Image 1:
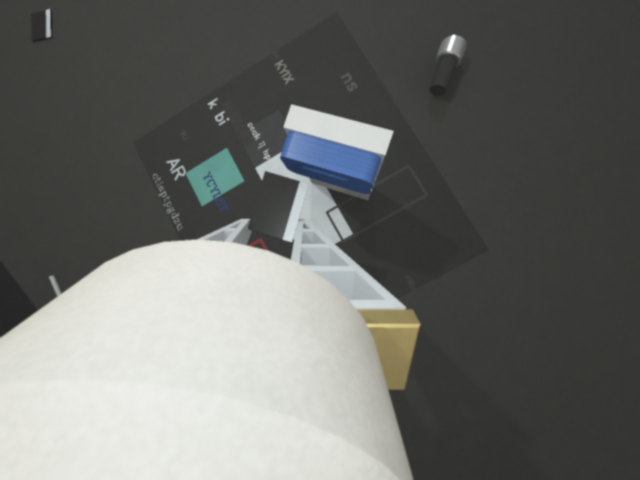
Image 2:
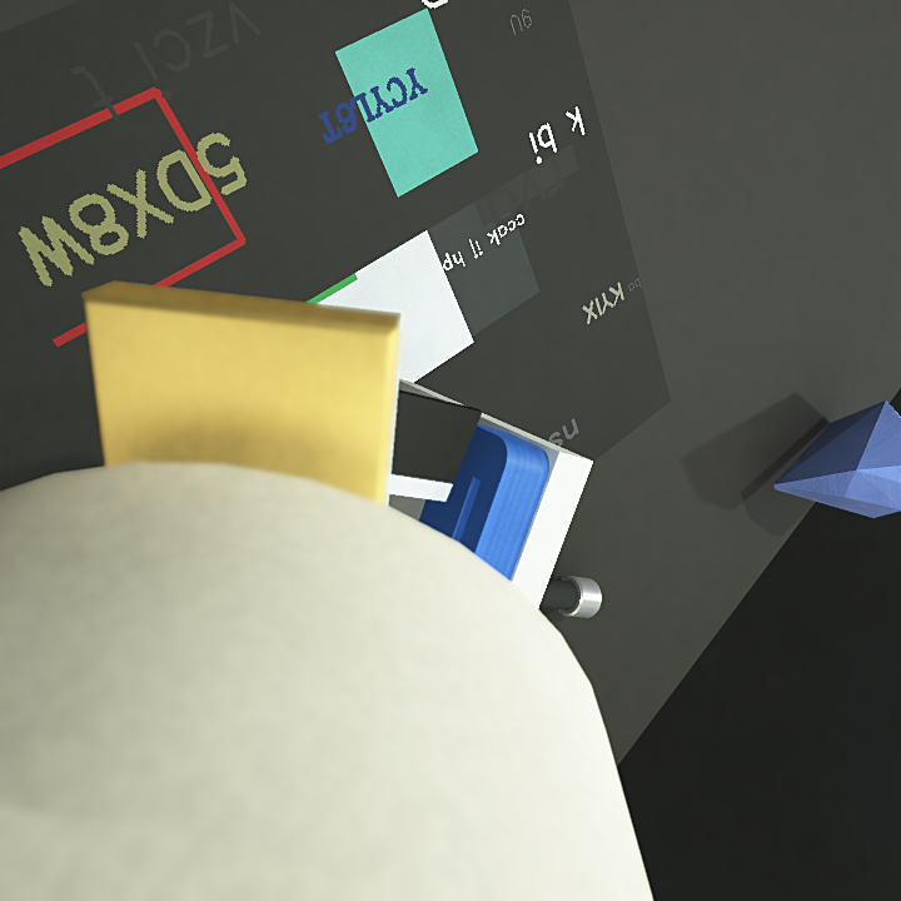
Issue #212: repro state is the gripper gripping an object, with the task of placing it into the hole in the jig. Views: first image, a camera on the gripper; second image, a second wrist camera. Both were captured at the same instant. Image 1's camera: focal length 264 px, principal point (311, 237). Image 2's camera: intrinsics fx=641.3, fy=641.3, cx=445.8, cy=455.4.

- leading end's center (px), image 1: (287, 177)
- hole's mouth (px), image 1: (324, 173)
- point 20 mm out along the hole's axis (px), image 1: (312, 209)
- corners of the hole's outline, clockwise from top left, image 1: (302, 166), (347, 179), (347, 180), (303, 167)
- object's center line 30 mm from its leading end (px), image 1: (270, 232)
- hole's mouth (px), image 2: (460, 525)
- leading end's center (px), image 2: (462, 456)
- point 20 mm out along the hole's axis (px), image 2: (393, 514)
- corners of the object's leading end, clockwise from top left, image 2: (478, 408), (483, 412), (446, 501), (442, 497)
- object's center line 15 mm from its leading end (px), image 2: (408, 446)
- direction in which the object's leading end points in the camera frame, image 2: [0.82, 0.15, 0.55]
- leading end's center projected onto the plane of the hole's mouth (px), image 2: (489, 462)
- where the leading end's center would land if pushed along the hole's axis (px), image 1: (292, 162)
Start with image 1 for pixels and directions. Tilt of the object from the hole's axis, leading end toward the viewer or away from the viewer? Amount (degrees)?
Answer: away, 1°
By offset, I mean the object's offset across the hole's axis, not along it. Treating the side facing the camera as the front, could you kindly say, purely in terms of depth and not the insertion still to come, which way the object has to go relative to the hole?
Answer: Toward the front
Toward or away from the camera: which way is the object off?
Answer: Away from the camera
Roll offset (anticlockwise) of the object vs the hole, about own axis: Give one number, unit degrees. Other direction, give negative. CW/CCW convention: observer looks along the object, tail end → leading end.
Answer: -9
